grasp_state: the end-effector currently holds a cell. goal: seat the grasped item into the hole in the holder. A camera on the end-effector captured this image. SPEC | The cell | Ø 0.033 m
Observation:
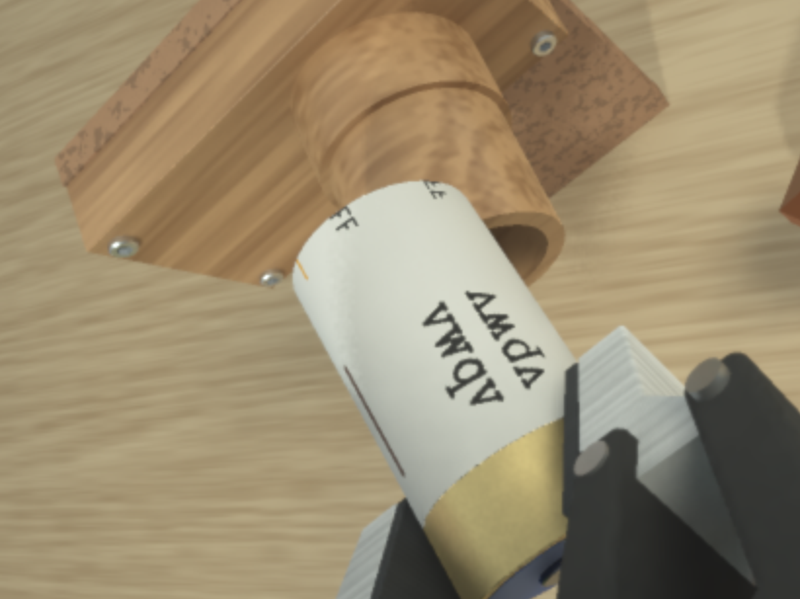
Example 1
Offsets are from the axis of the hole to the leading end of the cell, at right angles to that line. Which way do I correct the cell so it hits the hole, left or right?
right

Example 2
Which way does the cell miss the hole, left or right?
left

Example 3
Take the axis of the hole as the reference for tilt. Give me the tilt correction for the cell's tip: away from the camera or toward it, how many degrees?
Toward the camera, 4°

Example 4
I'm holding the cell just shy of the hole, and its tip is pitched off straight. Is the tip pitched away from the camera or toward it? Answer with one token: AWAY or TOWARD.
AWAY

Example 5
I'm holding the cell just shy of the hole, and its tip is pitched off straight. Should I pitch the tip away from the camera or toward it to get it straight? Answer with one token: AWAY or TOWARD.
TOWARD

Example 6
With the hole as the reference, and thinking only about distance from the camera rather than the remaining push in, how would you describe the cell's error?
Closer to the camera than the target

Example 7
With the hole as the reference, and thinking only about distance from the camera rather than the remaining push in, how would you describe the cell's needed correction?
Further from the camera

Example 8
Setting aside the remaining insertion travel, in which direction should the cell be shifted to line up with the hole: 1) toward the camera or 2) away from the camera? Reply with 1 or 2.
2

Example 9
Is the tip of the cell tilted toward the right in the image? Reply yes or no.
no

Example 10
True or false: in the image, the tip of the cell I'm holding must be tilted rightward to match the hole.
True
